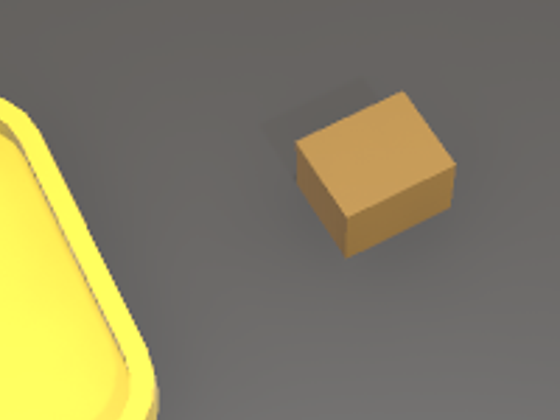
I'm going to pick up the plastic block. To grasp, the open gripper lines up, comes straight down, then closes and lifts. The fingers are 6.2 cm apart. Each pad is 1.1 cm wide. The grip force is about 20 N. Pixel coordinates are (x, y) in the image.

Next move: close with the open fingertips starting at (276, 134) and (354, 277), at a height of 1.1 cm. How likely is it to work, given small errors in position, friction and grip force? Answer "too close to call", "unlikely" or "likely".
too close to call
